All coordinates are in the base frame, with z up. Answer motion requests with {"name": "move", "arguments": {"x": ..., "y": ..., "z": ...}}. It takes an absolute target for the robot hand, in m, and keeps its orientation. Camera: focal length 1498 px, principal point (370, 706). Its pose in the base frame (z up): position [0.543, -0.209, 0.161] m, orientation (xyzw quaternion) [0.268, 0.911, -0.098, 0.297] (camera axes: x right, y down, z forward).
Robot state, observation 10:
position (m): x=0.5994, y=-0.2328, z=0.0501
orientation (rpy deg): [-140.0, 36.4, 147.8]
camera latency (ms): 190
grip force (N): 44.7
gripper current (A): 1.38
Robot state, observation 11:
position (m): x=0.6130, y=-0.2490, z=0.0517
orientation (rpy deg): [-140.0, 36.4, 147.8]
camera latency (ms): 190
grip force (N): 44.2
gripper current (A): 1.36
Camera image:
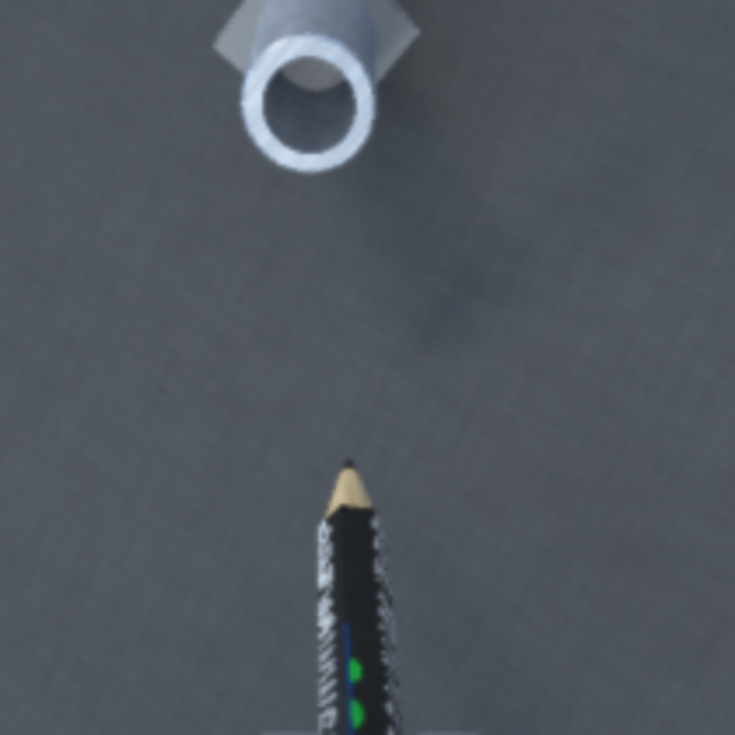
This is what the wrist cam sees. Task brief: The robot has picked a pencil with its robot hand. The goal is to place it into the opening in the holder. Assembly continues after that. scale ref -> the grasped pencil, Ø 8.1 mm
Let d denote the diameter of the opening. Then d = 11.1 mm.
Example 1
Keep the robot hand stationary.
{"name": "move", "arguments": {"x": 0.6130, "y": -0.2490, "z": 0.0517}}

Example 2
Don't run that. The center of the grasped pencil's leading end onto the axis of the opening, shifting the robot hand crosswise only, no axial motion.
{"name": "move", "arguments": {"x": 0.5869, "y": -0.2689, "z": 0.0746}}
